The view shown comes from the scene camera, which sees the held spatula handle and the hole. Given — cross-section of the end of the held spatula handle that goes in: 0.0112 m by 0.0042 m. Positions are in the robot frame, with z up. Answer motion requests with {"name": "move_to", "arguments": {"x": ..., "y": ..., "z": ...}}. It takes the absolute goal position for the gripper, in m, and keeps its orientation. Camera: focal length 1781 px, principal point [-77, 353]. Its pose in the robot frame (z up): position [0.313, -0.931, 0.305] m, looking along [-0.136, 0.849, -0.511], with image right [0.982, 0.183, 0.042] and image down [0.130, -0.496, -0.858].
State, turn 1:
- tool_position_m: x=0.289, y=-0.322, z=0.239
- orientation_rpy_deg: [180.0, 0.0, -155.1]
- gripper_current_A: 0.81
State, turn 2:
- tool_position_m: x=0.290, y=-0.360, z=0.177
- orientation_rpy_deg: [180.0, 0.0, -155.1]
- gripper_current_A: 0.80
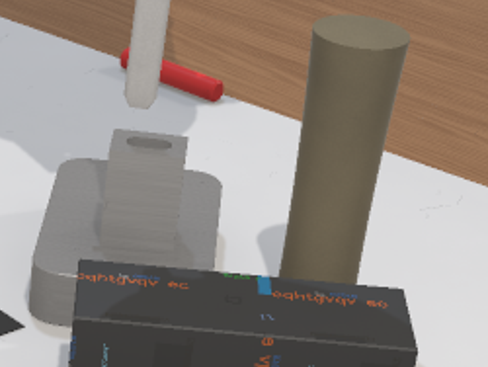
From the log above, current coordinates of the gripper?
x=0.290, y=-0.360, z=0.177
